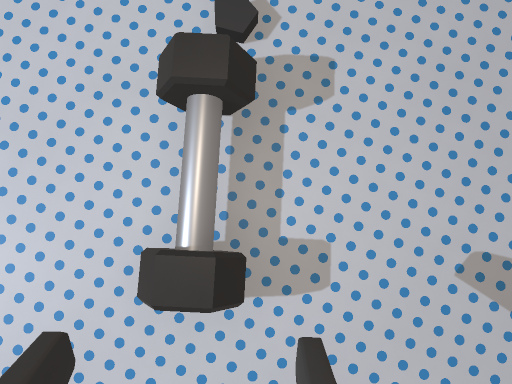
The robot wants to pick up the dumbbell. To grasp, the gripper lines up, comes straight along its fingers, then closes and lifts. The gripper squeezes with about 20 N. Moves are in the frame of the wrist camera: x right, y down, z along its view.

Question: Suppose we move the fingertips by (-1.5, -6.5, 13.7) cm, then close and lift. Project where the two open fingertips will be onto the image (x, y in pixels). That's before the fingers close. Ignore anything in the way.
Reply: (151, 166) and (252, 169)

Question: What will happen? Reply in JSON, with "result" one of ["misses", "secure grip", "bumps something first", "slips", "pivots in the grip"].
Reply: {"result": "secure grip"}

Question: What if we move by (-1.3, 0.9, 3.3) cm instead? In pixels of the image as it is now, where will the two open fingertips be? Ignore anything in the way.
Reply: (81, 334) and (255, 338)

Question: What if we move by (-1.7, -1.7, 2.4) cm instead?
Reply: (57, 274) and (243, 279)
